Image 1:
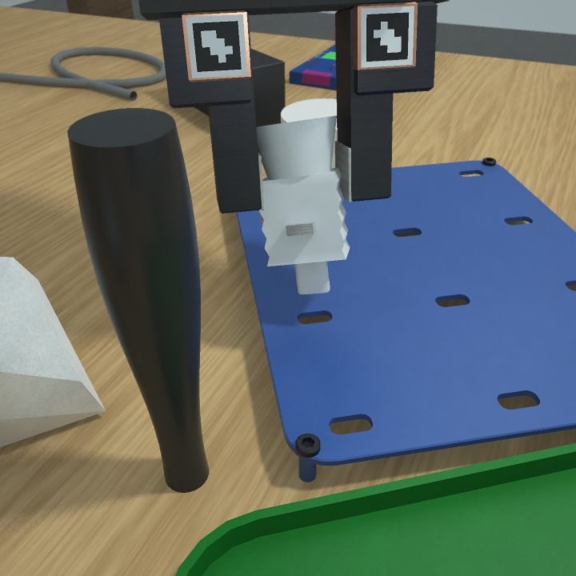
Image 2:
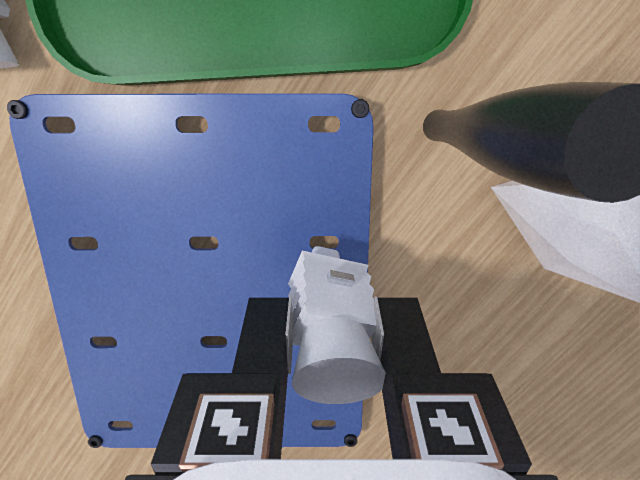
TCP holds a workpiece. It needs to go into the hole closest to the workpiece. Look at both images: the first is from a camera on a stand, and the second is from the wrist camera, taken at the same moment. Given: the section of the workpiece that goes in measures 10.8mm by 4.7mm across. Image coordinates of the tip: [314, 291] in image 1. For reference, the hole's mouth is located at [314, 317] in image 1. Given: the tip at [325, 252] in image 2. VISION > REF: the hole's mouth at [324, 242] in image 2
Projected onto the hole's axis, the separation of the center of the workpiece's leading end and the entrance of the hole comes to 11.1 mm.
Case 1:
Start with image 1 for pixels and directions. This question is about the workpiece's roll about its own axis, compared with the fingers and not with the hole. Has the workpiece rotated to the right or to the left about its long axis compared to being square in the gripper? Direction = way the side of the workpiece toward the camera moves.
Left
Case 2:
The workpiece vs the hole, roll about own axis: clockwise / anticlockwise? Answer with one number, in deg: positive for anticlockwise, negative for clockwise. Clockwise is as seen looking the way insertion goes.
-19
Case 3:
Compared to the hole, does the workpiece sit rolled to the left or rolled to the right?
Left
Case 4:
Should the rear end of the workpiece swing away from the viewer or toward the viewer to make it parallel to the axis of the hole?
Toward
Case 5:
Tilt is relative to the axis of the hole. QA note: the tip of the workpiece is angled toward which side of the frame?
Right
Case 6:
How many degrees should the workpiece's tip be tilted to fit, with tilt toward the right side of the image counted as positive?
-8°
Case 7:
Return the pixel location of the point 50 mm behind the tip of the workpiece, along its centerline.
[294, 140]
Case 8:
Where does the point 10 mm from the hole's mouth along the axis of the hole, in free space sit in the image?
[315, 294]
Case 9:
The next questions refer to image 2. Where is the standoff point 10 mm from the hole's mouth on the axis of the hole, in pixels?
[324, 251]
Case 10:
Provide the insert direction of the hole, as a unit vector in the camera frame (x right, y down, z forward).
[0.00, -0.31, 0.95]
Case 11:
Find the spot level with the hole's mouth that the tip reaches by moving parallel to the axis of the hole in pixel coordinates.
[324, 243]
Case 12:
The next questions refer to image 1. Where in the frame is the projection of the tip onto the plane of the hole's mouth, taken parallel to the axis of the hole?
[313, 317]
